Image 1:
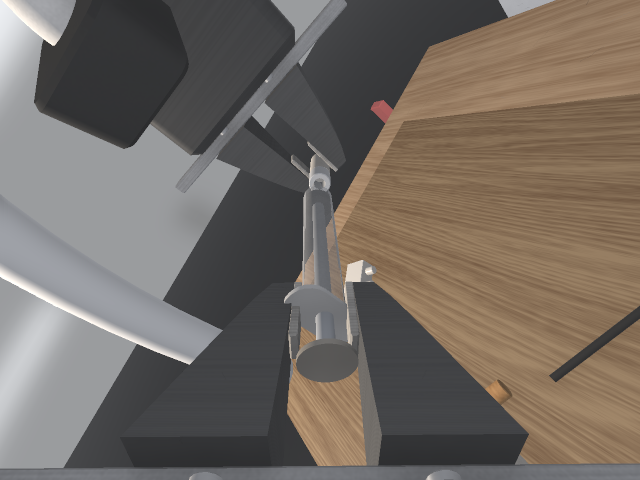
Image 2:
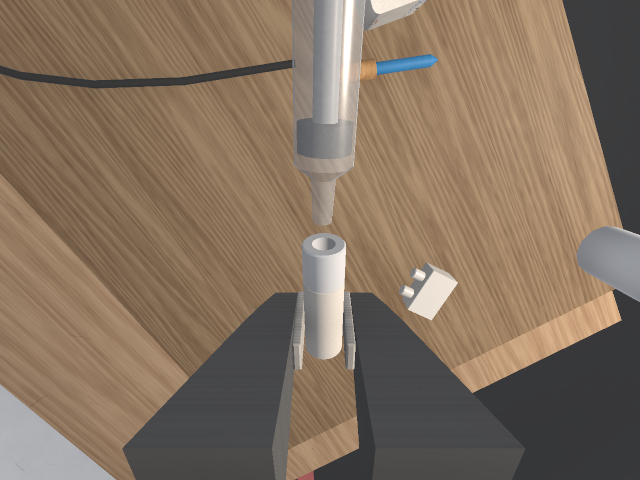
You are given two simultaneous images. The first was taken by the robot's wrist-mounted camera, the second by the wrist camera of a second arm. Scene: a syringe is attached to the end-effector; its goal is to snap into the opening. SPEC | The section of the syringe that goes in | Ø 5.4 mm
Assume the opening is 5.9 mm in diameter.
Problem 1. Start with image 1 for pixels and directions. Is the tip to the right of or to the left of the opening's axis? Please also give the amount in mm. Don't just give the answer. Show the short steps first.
Tip at [316, 185], opening at [319, 183]
Gap along the axis ≈ 7.6 mm
Pushed straight in, it lands at [317, 180]
Its miss has a component of 2.7 px left
Scale that way ≈ 1.97 px/mm
Offset = 2.7 / 1.97 = 1.4 mm
=> 1.4 mm left
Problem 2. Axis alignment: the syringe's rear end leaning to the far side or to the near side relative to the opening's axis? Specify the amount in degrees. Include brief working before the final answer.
Tip at [316, 185]
50 mm back along its center line: [320, 244]
If it were straight, that would be at [315, 235]
The difference has a component of 8.9 px to the far side
At about 2.38 px/mm, that's 8.9 / 2.38 = 3.7 mm
Its rear end leans asin(3.7 / 50) = 4° that way, so its tip points to the near side
=> 4° to the far side
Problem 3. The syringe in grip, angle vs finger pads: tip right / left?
left
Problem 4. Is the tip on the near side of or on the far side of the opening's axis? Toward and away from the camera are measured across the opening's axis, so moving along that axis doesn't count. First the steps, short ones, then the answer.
Image 1: tip at [316, 185], opening at [319, 183]
Image 2: tip at [322, 221], opening at [323, 243]
Let g be the gap along the axis, d the offset away from image 1's camera, and s the offset to the right in image 1
s ≈ -1.4 mm
In image 1 it looks 0.9 mm out along the axis: 0.35 g + 0.94 d + 0.01 s = 0.9
In image 2 it looks 5.2 mm out along the axis: 0.84 g + 0.37 d + 0.39 s = 5.2
Solving: g = 7.7 mm, d = -1.9 mm
=> near side
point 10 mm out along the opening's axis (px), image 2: [323, 207]
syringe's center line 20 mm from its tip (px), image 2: [324, 131]
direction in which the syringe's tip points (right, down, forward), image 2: [-0.03, 0.88, 0.47]
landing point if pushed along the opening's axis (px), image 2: [322, 248]
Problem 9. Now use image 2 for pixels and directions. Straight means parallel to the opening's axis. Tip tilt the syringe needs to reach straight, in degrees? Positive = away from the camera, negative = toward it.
+5°
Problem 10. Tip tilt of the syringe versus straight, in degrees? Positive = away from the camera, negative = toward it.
-5°
